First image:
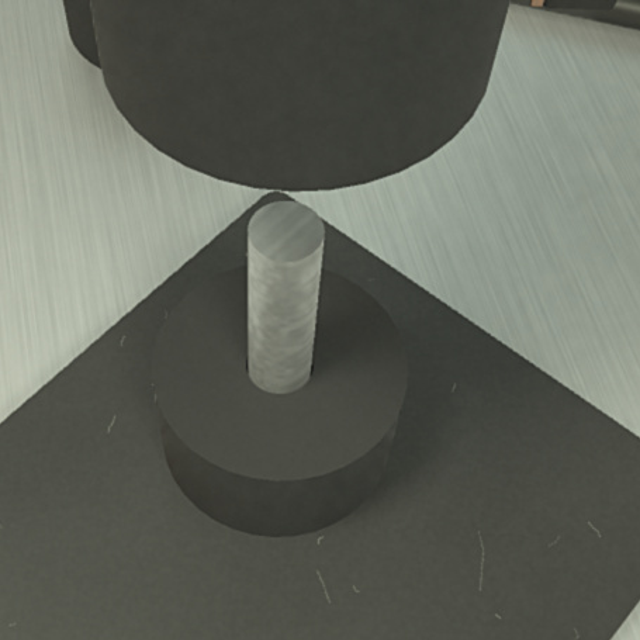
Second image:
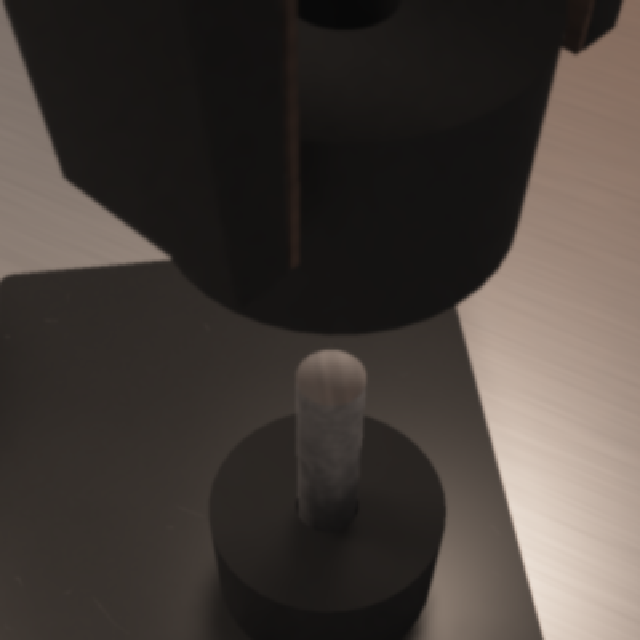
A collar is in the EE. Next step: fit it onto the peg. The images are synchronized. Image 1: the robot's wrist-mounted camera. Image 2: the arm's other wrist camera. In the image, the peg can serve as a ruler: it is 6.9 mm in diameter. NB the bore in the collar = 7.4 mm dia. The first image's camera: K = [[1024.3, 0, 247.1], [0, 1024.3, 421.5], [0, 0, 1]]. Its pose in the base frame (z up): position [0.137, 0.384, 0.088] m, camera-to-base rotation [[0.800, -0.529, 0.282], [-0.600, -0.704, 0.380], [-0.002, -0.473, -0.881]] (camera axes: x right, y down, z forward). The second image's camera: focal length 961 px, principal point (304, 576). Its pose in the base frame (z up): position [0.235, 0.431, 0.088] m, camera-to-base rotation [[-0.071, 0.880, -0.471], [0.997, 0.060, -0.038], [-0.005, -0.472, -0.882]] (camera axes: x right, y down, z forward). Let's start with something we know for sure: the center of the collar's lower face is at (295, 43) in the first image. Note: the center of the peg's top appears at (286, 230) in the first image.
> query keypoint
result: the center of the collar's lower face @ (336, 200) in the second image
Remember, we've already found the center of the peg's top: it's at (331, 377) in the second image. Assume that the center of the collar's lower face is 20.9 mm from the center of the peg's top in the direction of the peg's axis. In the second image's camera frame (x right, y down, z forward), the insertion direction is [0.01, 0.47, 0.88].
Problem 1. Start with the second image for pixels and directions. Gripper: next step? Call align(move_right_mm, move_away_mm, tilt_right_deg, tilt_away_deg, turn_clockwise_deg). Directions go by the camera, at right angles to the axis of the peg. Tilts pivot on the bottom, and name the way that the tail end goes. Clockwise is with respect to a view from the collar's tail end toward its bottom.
align(0.0, 0.0, 0, 0, 0)
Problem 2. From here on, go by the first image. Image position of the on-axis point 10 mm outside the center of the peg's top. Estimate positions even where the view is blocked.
(290, 151)
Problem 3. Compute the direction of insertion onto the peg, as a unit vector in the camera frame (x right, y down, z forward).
[0.00, 0.47, 0.88]
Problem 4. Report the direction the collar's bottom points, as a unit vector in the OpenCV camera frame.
[0.00, 0.47, 0.88]
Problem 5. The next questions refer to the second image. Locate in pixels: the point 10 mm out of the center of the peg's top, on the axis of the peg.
(333, 302)
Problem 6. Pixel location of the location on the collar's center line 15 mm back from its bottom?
(343, 7)
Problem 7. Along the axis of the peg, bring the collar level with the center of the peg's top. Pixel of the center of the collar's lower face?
(331, 377)
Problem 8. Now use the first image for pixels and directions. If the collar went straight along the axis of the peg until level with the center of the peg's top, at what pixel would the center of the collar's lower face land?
(286, 230)
